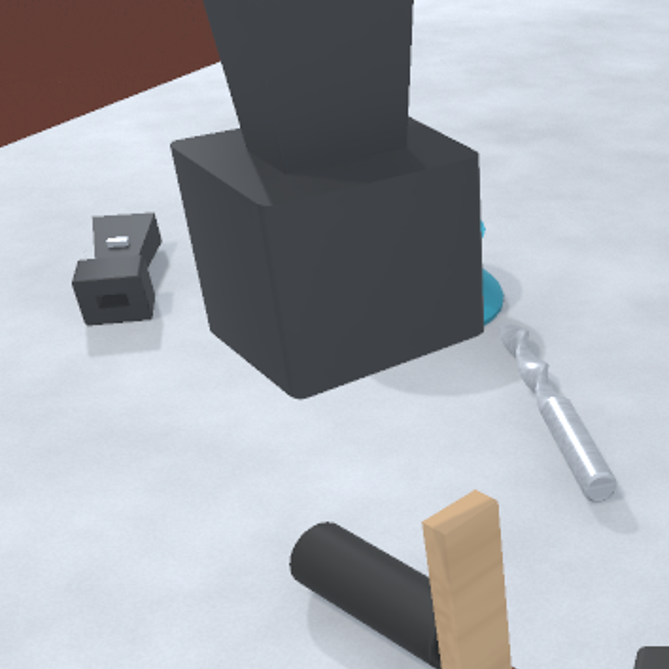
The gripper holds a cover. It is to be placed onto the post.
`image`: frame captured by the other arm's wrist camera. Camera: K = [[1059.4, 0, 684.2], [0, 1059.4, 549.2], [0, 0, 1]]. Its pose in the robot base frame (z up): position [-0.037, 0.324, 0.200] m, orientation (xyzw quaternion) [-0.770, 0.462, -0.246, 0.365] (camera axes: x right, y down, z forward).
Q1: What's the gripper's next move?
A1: Swing the cover's upper end 2.4° left and 3.1° farther from the camera, pivoting on its bottom. Turn it 7.6° counterclockwise, as seen from its upper end. Move the cover 8.0 mm right and 6.8 mm farther from the camera. Then guide it straight on.
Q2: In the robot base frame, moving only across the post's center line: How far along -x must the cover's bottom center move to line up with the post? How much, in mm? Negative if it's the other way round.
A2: -10.4
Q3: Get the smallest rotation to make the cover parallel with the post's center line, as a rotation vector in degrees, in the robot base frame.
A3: [-4, 1, 0]
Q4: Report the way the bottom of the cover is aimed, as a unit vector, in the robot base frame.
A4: [0.01, 0.07, -1.00]
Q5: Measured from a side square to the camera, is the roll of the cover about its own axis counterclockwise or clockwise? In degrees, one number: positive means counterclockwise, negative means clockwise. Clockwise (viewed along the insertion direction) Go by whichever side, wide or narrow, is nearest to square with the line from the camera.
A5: 29.2
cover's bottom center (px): x=350, y=332
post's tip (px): x=460, y=511
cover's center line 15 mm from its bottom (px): x=330, y=163
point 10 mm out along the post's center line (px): x=451, y=433
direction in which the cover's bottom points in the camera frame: [-0.10, 0.76, 0.64]
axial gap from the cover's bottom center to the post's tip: 25.4 mm
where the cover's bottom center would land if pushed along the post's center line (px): x=388, y=558
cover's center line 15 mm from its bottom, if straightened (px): x=322, y=159
